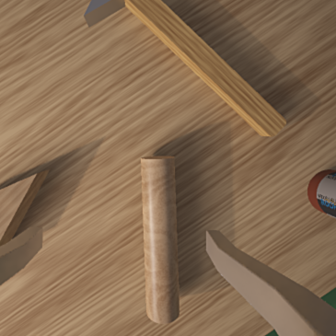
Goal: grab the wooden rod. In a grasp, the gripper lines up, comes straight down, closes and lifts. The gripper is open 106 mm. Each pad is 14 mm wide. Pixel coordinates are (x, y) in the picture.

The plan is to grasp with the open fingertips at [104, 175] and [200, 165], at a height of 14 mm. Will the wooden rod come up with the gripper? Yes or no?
Yes
